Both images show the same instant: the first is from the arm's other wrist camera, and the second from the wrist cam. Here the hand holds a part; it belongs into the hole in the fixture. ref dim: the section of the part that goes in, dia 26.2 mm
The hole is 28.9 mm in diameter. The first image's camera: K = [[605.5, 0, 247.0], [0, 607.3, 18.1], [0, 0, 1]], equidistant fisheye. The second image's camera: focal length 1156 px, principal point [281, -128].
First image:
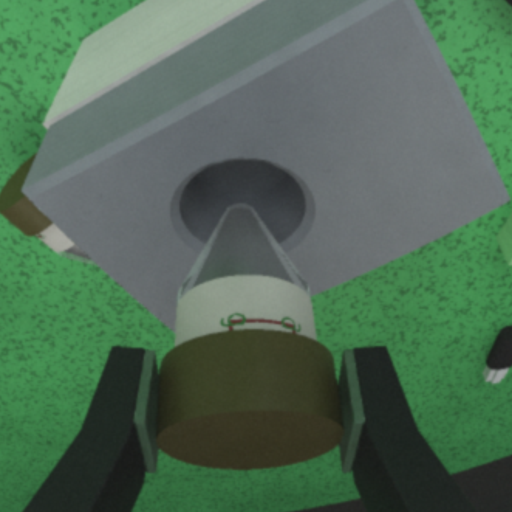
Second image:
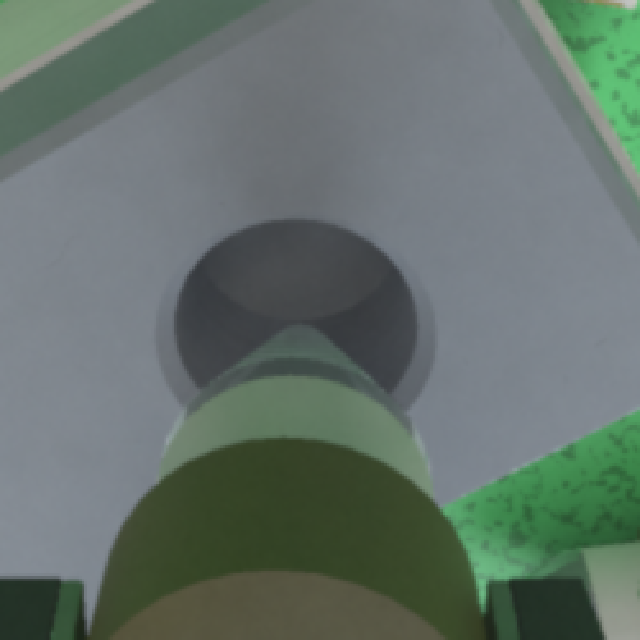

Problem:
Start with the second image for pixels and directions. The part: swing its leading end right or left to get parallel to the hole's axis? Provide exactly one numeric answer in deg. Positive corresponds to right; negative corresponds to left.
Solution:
-1.3
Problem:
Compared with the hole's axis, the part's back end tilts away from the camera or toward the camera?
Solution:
toward
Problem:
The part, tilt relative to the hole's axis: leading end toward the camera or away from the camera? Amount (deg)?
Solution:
6.1° away
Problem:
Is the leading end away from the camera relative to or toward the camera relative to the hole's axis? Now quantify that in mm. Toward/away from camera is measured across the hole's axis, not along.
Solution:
1 mm away
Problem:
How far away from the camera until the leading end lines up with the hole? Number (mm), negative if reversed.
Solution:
-1
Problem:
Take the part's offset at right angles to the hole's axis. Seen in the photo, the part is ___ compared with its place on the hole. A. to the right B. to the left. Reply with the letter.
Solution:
A
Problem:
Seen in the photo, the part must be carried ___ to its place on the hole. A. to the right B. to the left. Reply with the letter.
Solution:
B
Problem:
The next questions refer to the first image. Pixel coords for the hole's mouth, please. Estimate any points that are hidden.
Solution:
[242, 215]
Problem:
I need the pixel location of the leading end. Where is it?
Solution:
[239, 212]
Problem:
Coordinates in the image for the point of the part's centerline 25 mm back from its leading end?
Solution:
[244, 306]
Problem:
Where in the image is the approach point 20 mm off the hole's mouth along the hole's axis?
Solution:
[244, 281]
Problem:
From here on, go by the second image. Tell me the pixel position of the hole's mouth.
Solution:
[295, 338]
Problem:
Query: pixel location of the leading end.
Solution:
[300, 350]
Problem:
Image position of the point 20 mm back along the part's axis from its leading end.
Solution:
[296, 460]
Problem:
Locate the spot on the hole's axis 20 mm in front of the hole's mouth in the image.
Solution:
[294, 465]
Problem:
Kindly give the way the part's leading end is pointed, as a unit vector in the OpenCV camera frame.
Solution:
[0.04, -0.14, 0.99]
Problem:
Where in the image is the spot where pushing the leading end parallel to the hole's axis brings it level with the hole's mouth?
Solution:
[300, 347]
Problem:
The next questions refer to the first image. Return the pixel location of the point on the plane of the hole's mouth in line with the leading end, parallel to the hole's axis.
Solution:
[239, 211]
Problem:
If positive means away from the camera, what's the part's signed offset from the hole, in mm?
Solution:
-1 mm
